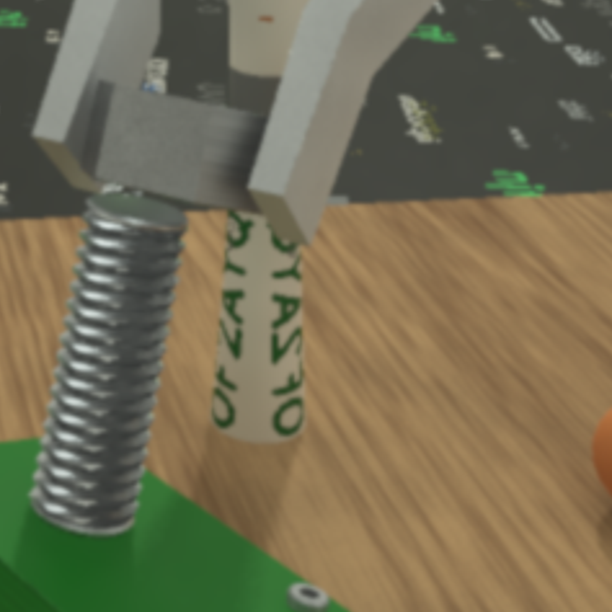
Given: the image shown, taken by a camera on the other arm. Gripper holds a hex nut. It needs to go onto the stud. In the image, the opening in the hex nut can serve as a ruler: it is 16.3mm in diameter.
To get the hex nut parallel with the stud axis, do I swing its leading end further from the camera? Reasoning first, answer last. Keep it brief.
If it were straight, the hex nut would be seen about 77° from end-on
It's seen about 87° from end-on
Its tail end leans 87 - 77 = 10° further from the camera, so its leading end points nearer to the camera
Answer: yes

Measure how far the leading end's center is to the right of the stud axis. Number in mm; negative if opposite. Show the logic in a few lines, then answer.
Leading end at (170, 192), stud at (138, 208)
Gap along the axis ≈ 3.5 mm
Pushed straight on, it lands at (166, 216)
Its miss has a component of 29.6 px to the right
Scale that way ≈ 6.86 px/mm
Offset = 29.6 / 6.86 = 4.3 mm
Answer: +4.3

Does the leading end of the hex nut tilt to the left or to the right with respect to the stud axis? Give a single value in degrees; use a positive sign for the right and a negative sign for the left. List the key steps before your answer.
Leading end at (170, 192)
10 mm back along its center line: (184, 124)
If it were straight, that would be at (183, 125)
The difference has a component of 1.3 px to the right
At about 6.86 px/mm, that's 1.3 / 6.86 = 0.2 mm
Its tail end leans asin(0.2 / 10) = 1° that way, so its leading end points to the left
Answer: -1

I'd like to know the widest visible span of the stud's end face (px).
98 px

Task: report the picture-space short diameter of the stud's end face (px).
23 px

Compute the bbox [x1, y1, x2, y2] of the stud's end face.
[89, 193, 186, 223]

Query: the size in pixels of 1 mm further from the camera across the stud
1.6
